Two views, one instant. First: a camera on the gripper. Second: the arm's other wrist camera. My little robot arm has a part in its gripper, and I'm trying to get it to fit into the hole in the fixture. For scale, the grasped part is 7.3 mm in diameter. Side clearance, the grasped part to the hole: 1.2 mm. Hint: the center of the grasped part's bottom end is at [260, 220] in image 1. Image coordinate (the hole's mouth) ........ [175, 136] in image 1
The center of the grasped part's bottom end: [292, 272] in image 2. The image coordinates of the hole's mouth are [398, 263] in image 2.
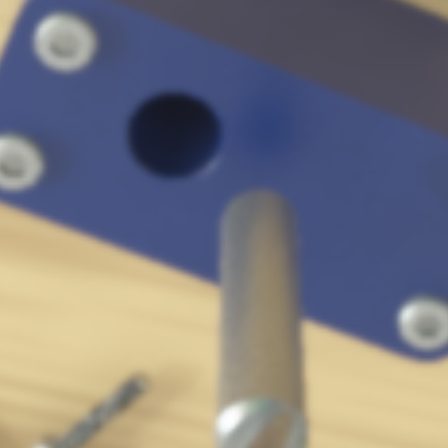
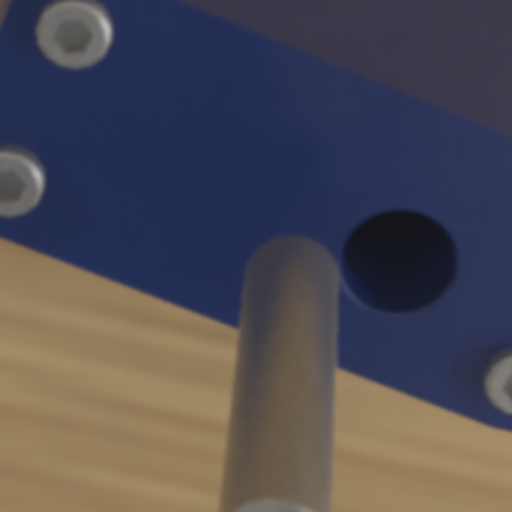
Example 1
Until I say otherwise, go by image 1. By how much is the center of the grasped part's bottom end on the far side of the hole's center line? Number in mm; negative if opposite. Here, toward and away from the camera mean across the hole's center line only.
3
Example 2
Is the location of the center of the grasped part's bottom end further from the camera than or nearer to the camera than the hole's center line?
Further
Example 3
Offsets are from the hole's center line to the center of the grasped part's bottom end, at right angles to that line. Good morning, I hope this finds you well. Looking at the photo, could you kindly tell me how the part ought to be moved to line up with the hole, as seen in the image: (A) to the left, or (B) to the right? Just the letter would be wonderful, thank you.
A
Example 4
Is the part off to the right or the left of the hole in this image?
The right
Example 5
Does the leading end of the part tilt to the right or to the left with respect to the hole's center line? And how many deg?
Left, 2°
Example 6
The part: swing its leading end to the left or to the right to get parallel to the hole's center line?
Right
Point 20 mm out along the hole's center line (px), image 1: [158, 234]
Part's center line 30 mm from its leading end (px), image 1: [261, 403]
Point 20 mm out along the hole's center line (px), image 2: [410, 396]
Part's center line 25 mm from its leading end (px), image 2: [279, 458]
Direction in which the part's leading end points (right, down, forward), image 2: [0.01, -0.32, 0.95]
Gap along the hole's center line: 9 mm
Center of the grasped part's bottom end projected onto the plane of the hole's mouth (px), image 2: [292, 216]
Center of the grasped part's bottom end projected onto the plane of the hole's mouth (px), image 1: [262, 175]
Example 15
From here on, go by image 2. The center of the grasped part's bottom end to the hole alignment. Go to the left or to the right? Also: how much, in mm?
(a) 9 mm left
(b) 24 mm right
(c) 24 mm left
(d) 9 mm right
d
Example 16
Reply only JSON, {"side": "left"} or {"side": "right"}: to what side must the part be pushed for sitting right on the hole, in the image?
{"side": "right"}
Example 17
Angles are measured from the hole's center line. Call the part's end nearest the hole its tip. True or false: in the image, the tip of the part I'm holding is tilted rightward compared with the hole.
True
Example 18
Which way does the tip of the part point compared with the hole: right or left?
Right
